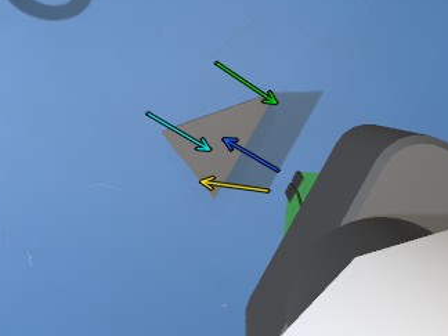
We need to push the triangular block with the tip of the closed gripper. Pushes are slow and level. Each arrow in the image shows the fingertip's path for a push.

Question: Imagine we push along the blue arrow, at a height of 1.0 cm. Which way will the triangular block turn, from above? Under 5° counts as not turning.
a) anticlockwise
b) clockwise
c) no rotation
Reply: c

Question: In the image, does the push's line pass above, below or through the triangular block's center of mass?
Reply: Through it

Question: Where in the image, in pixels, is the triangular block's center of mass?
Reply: (218, 137)

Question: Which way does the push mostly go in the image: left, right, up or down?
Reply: left
